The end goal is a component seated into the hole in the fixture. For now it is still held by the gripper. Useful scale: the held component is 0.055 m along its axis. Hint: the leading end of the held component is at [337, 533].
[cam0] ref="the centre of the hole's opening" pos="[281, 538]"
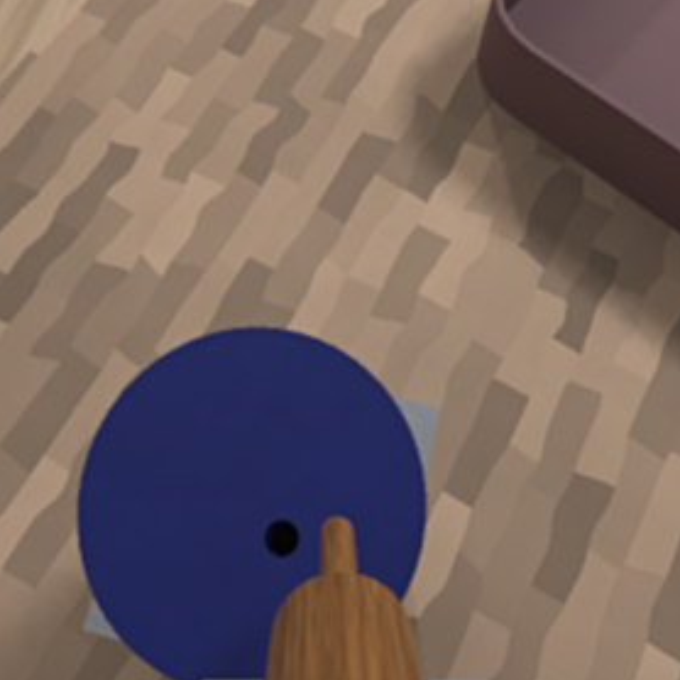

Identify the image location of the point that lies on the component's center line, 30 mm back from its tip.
[341, 634]
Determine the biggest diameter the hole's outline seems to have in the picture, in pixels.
38 px
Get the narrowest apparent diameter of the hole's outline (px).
35 px
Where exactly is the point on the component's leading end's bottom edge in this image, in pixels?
[337, 549]
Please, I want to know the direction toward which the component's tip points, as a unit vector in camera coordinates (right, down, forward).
[0.00, 0.00, 1.00]
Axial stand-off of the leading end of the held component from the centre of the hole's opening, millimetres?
Can't tell exactly when looking along the axis: roughly 2 to 18 mm. A look from the side would settle it.
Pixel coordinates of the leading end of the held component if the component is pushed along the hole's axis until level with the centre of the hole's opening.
[336, 535]
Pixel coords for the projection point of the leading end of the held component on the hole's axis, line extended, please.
[278, 536]
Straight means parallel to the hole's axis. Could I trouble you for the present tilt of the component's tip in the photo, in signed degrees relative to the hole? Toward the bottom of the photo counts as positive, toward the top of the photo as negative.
-23°
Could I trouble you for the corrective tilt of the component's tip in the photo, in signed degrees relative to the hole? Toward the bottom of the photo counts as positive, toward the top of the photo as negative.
+23°
